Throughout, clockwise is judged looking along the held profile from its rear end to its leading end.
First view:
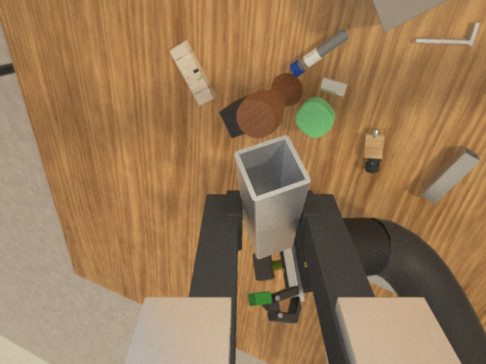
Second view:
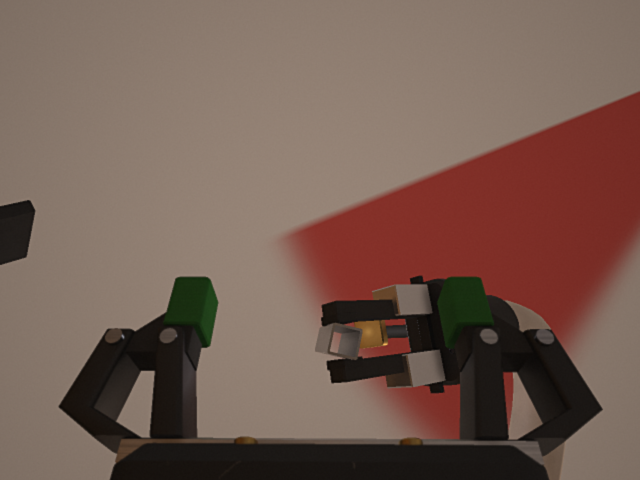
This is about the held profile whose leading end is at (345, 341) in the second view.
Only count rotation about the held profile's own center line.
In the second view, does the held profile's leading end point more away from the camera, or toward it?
toward
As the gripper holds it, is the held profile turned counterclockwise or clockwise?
counterclockwise
